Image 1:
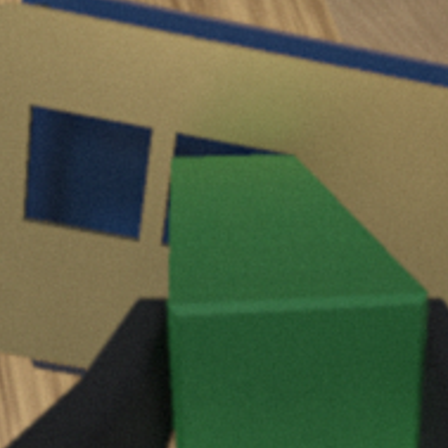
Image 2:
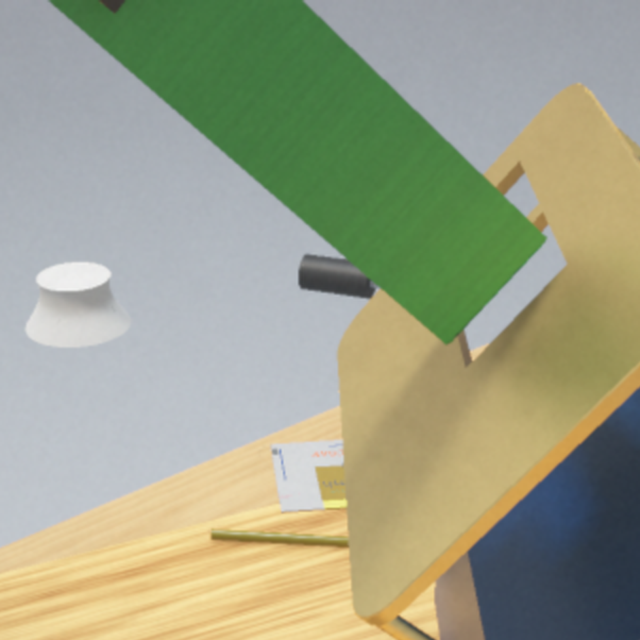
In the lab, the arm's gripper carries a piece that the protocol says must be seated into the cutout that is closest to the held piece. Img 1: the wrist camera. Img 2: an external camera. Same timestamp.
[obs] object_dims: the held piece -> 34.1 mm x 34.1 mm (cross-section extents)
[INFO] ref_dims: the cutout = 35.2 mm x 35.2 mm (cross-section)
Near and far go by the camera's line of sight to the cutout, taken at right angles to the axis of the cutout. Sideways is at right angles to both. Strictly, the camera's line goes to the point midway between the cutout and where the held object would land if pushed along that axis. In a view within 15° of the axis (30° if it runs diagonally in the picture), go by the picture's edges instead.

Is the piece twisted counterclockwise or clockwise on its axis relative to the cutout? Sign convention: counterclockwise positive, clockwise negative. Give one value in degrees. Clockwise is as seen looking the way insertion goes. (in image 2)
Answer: 11
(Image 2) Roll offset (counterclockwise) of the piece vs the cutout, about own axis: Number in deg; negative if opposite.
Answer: 11
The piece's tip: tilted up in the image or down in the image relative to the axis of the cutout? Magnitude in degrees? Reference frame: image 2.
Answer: 4° down
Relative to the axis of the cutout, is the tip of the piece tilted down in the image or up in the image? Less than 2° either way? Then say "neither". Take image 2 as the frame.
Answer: Down
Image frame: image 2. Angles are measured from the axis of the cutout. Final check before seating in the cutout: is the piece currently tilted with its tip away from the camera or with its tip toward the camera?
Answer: It is tilted with its tip 9° away from the camera.
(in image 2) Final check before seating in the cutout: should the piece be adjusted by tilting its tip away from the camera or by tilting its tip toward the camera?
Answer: It should be adjusted by tilting its tip 9° toward the camera.
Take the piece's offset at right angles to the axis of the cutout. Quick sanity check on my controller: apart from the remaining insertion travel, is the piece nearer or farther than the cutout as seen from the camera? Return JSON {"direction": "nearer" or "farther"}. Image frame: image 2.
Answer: {"direction": "nearer"}
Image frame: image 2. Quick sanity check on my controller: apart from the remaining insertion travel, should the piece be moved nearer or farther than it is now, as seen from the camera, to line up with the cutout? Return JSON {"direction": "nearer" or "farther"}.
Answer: {"direction": "farther"}
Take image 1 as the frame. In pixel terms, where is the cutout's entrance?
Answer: (226, 201)
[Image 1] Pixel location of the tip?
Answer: (234, 215)
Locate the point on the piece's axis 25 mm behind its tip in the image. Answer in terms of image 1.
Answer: (241, 237)
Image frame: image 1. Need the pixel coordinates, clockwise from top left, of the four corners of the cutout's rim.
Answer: (175, 132), (295, 155), (274, 266), (160, 246)
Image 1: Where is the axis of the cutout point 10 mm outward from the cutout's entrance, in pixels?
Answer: (223, 211)
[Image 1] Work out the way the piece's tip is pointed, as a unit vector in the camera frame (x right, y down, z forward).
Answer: [-0.14, -0.32, 0.94]
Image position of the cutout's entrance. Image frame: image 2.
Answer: (505, 288)
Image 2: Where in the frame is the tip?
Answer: (474, 271)
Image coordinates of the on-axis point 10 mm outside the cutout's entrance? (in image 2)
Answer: (475, 265)
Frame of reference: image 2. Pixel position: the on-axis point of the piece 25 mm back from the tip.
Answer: (406, 209)
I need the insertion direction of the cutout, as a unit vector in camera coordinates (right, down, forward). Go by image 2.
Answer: [0.78, 0.54, 0.31]
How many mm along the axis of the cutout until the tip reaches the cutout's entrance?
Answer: 10 mm
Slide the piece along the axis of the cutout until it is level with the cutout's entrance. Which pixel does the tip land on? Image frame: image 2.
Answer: (505, 295)
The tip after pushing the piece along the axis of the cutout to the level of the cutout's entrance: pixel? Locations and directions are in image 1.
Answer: (237, 205)
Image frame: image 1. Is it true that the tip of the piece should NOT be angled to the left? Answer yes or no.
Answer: yes
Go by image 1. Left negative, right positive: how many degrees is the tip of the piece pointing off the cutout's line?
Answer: -7°
